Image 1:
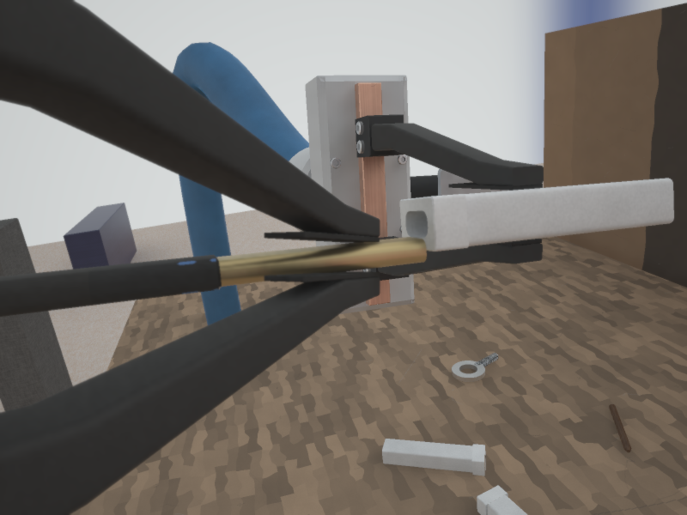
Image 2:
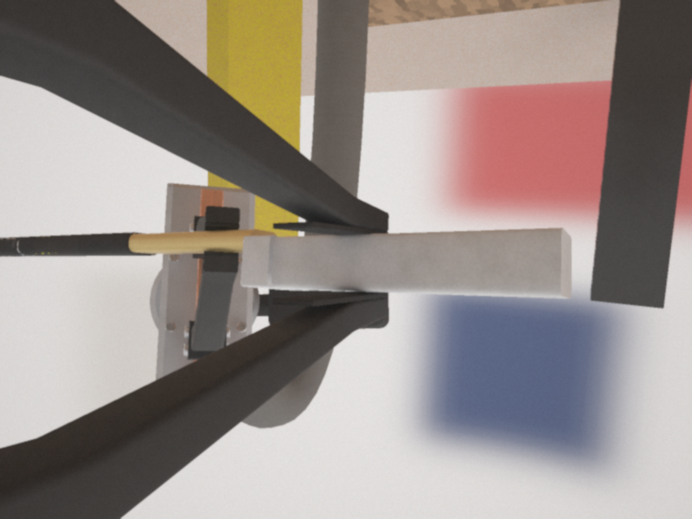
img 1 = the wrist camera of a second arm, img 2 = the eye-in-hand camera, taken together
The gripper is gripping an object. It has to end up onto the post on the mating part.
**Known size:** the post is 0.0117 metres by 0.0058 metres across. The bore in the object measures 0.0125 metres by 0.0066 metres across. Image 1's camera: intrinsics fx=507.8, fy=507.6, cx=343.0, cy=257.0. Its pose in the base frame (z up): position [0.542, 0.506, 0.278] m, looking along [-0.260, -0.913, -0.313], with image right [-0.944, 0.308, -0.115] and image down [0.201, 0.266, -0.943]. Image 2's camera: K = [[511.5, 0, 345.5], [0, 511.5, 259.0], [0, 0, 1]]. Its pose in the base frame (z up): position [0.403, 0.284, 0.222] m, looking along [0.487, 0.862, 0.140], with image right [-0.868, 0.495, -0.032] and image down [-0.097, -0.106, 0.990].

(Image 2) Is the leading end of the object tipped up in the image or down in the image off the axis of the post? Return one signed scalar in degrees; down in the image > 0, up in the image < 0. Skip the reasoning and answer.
0
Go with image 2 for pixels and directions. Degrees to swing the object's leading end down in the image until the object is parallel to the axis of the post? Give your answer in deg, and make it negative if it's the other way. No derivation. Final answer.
0
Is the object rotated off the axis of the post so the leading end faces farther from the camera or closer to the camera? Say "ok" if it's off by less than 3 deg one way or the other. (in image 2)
ok
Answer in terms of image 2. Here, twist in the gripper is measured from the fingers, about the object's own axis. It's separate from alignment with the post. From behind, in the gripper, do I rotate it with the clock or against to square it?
against
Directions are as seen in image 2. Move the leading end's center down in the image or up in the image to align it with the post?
up
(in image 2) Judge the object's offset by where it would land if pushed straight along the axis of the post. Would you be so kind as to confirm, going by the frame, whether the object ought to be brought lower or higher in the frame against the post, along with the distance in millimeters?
Higher, 6.3 mm
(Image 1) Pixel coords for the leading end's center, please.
(416, 224)
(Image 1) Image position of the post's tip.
(415, 249)
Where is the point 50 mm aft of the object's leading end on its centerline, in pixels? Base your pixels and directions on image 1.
(577, 208)
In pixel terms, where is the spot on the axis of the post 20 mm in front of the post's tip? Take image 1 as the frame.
(484, 241)
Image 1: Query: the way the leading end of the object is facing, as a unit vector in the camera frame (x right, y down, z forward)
[-0.95, 0.11, -0.30]
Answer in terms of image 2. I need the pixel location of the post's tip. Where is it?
(264, 241)
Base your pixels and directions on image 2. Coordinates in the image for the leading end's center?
(264, 264)
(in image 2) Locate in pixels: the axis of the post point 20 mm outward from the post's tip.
(326, 239)
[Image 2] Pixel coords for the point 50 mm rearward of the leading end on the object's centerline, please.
(440, 264)
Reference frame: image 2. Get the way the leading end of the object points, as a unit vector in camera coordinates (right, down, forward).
[-0.86, 0.00, 0.50]
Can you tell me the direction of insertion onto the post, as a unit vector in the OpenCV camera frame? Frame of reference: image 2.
[-0.87, 0.00, 0.50]
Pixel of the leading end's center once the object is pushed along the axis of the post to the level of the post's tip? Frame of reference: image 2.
(263, 264)
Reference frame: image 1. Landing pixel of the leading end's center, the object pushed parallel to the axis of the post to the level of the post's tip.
(414, 224)
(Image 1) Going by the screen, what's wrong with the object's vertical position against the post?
It's high
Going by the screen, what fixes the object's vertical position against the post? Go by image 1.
Bring it lower
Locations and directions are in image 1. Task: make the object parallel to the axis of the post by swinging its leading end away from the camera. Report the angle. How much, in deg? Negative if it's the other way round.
0
